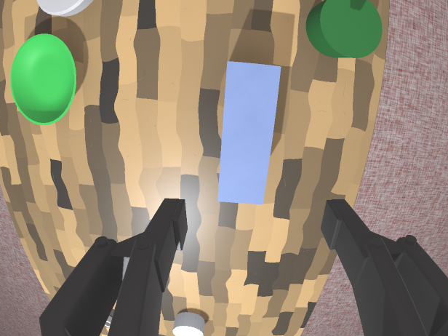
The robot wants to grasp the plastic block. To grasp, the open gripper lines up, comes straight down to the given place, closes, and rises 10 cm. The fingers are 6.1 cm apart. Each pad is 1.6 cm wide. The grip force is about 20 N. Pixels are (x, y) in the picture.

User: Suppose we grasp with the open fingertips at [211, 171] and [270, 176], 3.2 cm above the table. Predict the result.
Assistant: It's held firmly, and lifts cleanly.
